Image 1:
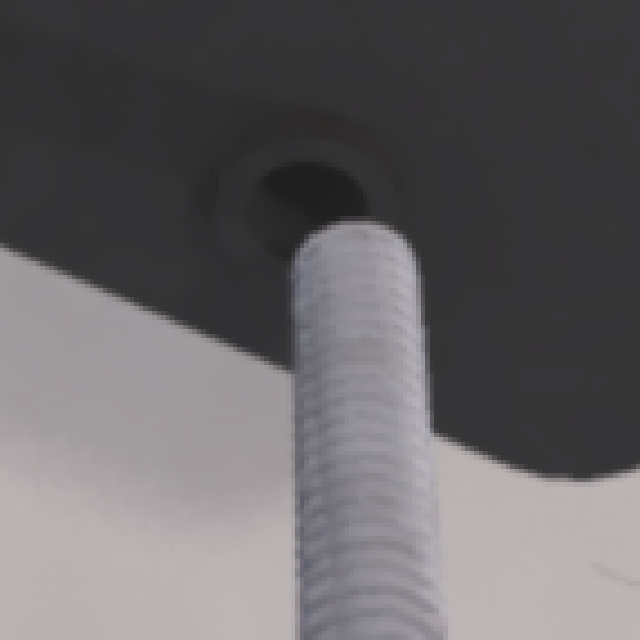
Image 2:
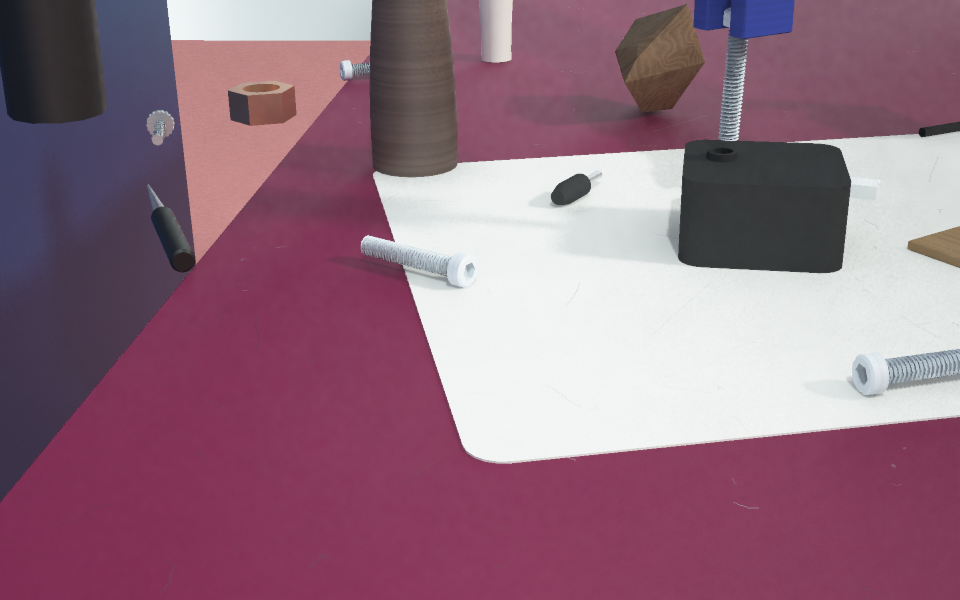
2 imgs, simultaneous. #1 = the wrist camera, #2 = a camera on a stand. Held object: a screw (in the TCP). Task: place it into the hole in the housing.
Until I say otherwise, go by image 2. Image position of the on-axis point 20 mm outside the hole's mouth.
[725, 101]

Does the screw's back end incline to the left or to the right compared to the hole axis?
right

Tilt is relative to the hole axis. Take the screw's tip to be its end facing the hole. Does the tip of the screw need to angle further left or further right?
Further right

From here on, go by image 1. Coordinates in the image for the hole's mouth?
[307, 213]

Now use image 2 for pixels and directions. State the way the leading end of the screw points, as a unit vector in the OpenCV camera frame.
[-0.01, 0.91, 0.42]

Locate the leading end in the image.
[728, 138]

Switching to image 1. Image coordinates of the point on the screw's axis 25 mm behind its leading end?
[370, 592]

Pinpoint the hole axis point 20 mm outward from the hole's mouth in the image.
[296, 446]

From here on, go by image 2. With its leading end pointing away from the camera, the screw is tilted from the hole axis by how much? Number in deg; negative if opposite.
2

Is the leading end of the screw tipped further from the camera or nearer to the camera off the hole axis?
further

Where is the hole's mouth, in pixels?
[722, 150]

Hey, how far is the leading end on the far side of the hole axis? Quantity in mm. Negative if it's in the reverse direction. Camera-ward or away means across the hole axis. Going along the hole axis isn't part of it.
-2.5

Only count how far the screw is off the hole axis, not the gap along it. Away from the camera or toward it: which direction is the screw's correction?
Away from the camera.

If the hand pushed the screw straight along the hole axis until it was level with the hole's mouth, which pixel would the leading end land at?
[727, 152]

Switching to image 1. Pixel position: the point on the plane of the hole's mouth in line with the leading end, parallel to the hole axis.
[355, 208]

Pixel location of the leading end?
[354, 268]

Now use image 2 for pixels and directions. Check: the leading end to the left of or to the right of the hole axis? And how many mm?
right, 2.0 mm

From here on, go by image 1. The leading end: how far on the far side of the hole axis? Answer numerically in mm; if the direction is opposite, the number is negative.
-0.5
